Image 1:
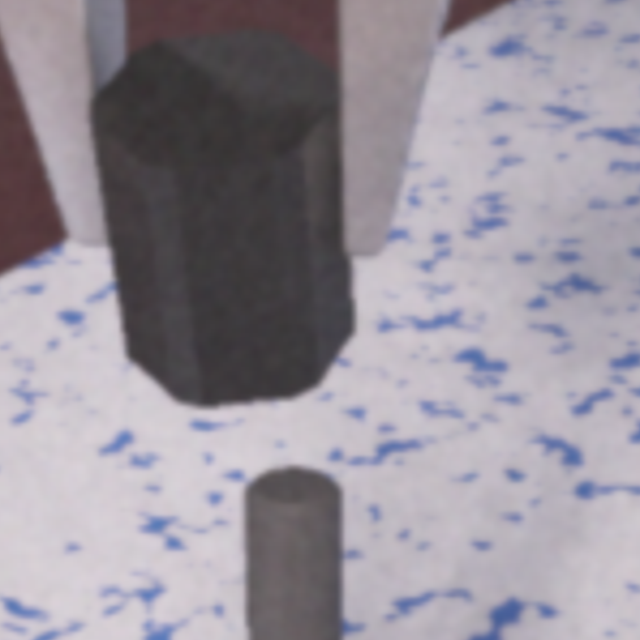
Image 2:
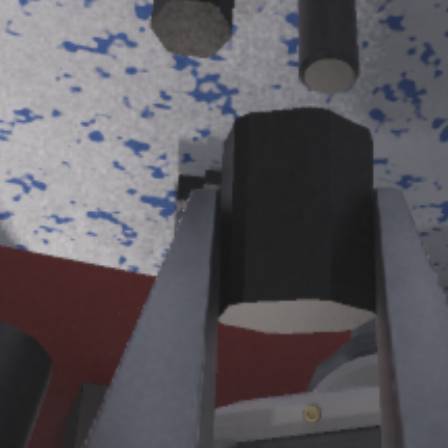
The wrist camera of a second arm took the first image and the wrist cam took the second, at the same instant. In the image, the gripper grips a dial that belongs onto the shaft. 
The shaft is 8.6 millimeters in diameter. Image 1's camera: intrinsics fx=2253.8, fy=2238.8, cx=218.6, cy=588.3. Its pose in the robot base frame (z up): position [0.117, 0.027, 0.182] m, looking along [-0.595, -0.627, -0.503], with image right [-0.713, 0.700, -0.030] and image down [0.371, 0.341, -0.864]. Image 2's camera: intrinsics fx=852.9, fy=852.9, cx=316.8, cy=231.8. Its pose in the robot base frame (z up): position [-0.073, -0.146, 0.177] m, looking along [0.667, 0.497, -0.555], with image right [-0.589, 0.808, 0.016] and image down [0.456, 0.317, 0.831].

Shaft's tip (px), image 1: [292, 484]
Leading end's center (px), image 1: [240, 338]
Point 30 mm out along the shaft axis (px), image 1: [287, 146]
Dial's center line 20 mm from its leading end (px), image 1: [218, 137]
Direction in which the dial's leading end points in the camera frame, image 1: [0.09, 0.70, 0.71]
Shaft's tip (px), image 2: [329, 76]
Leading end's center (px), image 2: [297, 138]
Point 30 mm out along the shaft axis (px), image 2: [335, 259]
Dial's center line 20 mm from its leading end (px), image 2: [295, 288]
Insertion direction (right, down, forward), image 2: [-0.02, -0.83, 0.56]
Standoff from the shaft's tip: 13 mm
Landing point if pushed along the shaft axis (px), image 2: [297, 67]
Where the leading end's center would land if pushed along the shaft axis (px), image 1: [243, 472]
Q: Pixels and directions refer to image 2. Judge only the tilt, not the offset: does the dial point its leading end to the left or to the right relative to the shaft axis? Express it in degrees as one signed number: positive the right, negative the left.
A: +1.1
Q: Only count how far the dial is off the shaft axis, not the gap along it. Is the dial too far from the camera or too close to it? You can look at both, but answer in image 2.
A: Too close to the camera, by 2 mm.
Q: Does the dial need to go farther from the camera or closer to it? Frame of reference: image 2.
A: Farther from the camera, by 2 mm.
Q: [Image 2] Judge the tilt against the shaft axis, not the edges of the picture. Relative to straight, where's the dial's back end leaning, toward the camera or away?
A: It's leaning away from the camera.
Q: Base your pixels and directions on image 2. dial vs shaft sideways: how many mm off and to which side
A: 4 mm, left
